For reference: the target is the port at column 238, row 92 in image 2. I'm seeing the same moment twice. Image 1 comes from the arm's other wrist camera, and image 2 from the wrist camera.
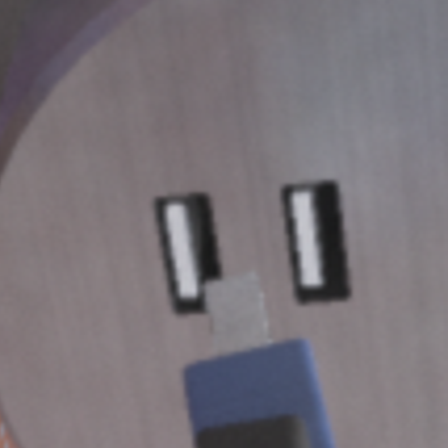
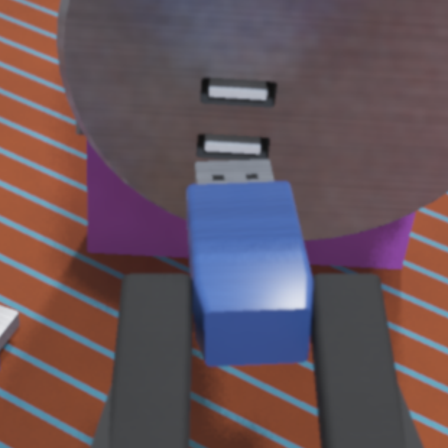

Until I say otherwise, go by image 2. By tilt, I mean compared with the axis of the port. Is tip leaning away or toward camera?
away
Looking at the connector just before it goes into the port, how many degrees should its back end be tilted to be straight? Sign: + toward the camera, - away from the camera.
-8°
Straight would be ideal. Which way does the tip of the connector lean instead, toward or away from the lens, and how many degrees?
Away from the lens, 8°
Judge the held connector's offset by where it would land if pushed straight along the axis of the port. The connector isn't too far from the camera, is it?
Yes, it is.
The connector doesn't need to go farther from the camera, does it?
No, it doesn't.
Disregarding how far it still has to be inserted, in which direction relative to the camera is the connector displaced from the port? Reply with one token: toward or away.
away
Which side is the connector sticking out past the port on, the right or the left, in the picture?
left
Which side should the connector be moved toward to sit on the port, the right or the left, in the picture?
right
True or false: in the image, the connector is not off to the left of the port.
False
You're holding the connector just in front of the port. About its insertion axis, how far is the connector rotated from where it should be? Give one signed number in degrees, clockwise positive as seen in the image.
-4°
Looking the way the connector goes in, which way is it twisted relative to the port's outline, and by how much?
Counterclockwise, 4°
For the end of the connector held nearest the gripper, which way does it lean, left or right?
right
